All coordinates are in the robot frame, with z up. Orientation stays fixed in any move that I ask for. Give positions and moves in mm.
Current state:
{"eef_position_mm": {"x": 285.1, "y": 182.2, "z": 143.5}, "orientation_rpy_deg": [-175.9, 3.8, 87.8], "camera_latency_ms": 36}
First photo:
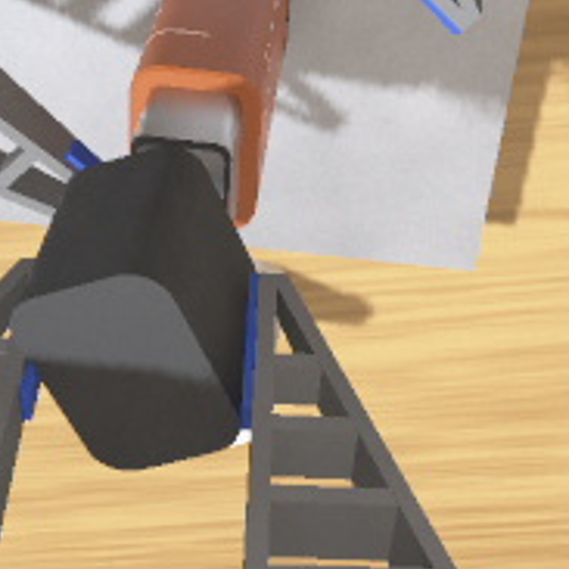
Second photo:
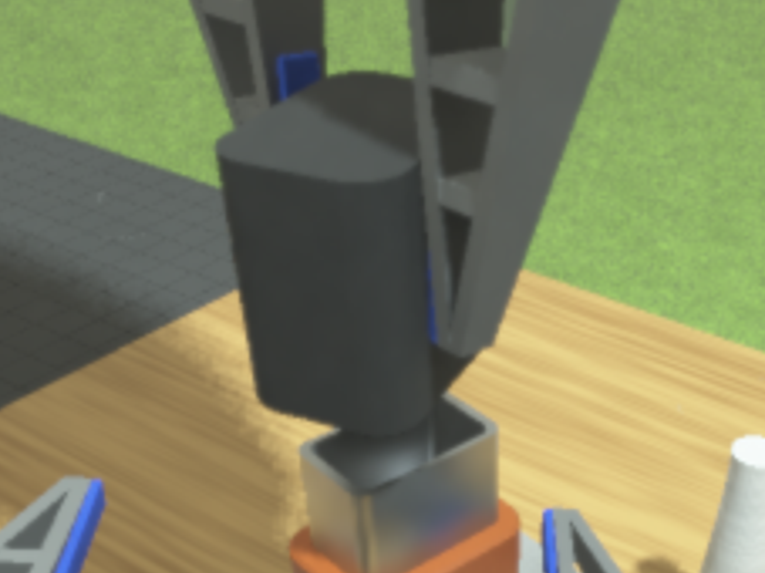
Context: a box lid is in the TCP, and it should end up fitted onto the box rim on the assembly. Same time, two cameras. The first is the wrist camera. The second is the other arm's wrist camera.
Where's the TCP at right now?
{"x": 285.1, "y": 182.2, "z": 143.5}
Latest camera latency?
36 ms
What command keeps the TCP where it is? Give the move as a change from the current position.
{"x": 0.0, "y": 0.0, "z": 0.0}
